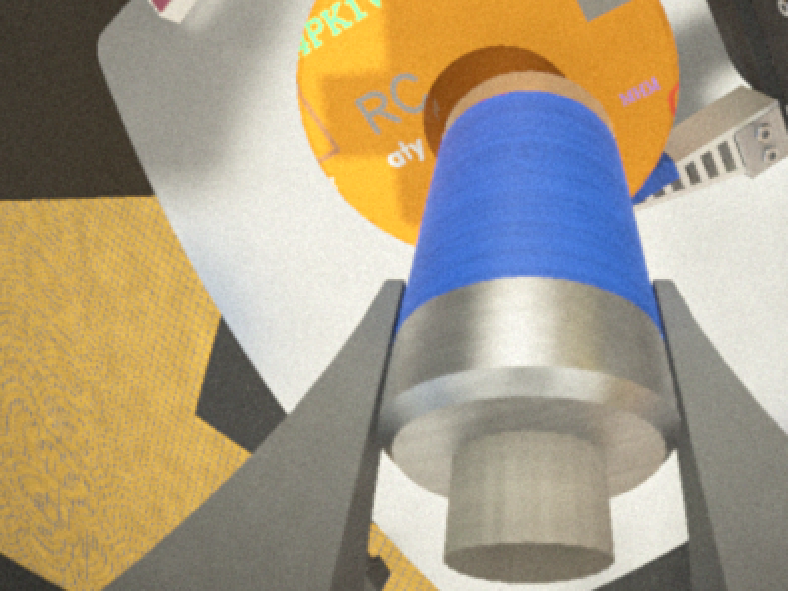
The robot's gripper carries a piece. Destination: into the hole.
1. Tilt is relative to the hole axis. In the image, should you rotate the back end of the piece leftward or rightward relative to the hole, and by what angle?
Rightward, 4°
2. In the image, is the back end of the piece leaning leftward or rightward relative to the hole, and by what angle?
Leftward, 4°
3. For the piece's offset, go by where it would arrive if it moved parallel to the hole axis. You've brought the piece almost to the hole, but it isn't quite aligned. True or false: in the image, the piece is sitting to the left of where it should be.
False
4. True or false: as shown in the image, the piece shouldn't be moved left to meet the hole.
False
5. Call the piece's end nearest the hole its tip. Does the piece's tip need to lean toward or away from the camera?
It needs to lean away from the camera.
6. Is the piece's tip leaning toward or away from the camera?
It's leaning toward the camera.
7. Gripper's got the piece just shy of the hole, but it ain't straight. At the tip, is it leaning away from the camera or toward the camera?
Toward
